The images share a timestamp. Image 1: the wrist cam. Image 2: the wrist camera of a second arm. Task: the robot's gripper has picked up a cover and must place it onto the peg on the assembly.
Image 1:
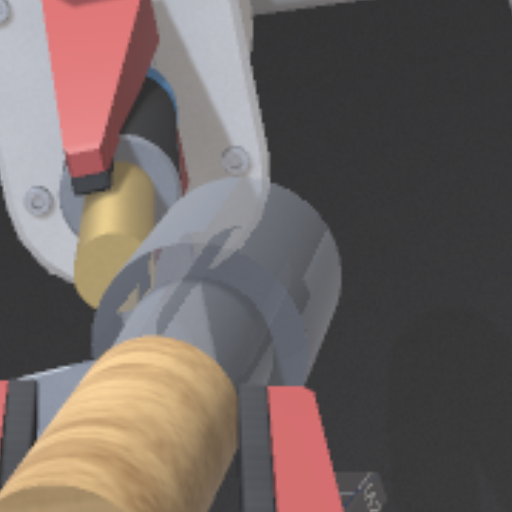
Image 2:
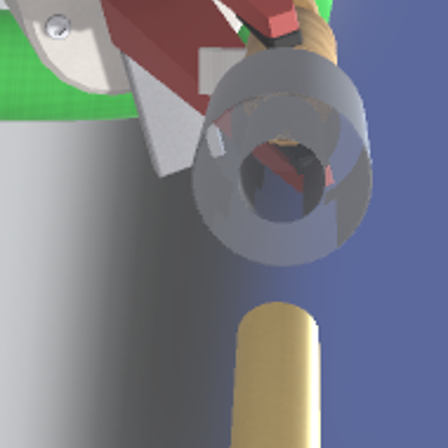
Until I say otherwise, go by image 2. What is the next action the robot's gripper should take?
Tilt the cover's rear end 13° toward the viewer, pivoting on its leading end. Move the cover 14 mm away from the viewer. Then slide it straight on.
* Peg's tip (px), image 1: (114, 273)
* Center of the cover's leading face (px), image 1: (245, 271)
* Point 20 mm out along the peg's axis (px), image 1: (110, 327)
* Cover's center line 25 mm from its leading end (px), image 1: (198, 350)
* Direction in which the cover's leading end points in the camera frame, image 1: [0.21, -0.21, 0.95]
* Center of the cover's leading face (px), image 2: (281, 181)
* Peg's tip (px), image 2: (278, 336)
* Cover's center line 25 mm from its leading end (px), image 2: (285, 125)
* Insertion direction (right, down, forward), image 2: [-0.01, 0.51, -0.86]
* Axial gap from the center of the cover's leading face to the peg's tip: 10 mm
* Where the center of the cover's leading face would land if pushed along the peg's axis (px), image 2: (280, 226)
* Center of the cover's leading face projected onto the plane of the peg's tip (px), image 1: (240, 247)
